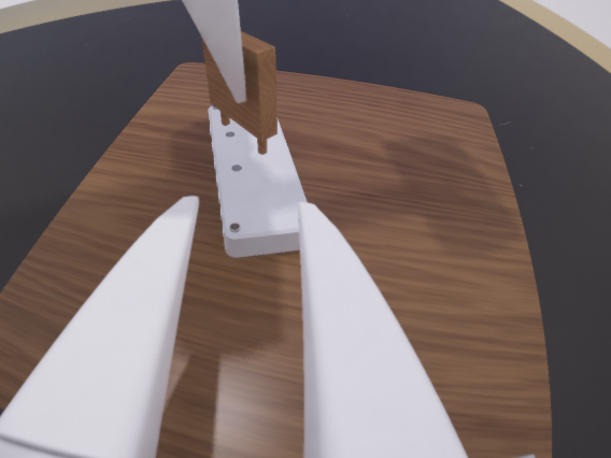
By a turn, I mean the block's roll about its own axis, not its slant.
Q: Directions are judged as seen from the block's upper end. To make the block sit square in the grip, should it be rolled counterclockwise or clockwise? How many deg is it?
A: Clockwise, 28 degrees

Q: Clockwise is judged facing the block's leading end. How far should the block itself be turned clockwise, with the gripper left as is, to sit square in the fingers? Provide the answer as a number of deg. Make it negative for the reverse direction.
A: -28

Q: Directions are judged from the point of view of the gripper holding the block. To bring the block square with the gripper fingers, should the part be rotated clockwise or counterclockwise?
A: Clockwise

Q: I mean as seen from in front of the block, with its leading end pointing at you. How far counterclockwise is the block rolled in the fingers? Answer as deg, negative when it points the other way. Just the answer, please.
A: -28
